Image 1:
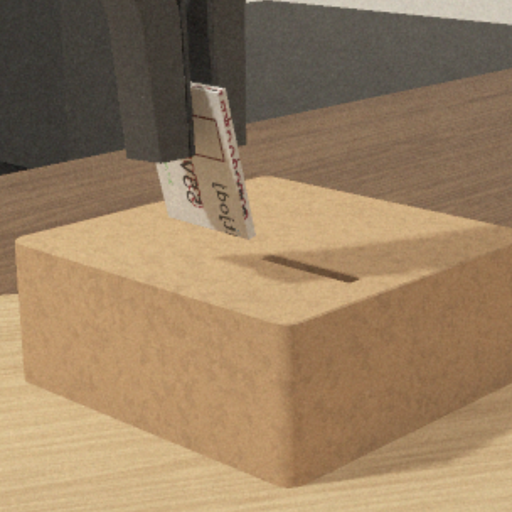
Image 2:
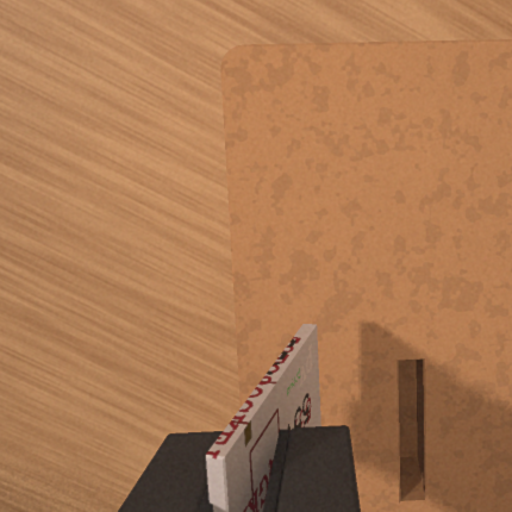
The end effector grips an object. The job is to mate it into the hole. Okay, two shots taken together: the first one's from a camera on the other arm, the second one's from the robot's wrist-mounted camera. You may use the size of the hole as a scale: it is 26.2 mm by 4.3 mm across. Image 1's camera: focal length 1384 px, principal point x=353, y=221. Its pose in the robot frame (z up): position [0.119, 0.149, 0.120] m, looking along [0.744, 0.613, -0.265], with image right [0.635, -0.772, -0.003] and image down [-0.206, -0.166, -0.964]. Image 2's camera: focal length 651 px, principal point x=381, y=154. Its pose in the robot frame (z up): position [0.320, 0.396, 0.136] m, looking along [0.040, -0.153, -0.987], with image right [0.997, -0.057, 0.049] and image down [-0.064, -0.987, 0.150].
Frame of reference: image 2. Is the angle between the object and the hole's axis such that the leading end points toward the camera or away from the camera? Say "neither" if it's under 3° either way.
neither
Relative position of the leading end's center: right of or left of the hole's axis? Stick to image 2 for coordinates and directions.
left
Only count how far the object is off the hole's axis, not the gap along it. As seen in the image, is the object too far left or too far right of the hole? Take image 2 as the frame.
Too far left
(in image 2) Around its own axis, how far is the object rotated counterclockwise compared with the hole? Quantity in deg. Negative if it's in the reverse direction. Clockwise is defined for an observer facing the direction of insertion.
0
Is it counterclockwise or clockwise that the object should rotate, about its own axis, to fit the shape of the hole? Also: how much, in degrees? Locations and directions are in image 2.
0°
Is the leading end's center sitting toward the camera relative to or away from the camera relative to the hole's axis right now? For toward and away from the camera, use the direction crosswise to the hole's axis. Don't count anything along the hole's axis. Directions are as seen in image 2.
toward
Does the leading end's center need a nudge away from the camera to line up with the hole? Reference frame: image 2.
yes
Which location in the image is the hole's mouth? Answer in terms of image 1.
x=309, y=267
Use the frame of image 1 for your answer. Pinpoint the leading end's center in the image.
x=211, y=226
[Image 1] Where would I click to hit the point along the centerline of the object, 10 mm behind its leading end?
x=201, y=183
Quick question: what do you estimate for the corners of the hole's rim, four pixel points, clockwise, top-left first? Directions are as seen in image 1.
x=258, y=258, x=272, y=253, x=363, y=277, x=349, y=282
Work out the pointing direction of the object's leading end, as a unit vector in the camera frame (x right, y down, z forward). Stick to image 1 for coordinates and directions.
[0.15, 0.88, 0.45]
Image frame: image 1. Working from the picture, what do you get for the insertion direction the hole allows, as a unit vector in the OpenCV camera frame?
[0.00, 0.96, 0.26]
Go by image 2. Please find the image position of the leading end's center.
x=313, y=397
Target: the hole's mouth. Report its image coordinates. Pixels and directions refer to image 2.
x=411, y=432
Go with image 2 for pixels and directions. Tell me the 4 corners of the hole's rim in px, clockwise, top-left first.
x=398, y=361, x=423, y=359, x=425, y=501, x=400, y=502
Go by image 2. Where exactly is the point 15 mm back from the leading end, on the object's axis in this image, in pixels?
x=279, y=459
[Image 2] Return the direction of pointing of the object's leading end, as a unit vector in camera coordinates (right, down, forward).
[0.20, -0.17, 0.96]
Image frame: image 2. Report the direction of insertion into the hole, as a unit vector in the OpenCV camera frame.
[-0.05, -0.15, 0.99]
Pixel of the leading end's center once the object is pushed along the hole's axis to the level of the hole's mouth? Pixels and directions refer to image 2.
x=316, y=366
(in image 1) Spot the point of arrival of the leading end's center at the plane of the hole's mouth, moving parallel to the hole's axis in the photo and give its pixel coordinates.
x=212, y=272
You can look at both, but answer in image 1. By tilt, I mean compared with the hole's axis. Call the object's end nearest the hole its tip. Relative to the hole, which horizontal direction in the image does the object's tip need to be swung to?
Left
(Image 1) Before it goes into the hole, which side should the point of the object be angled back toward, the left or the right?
It should be angled back toward the left.
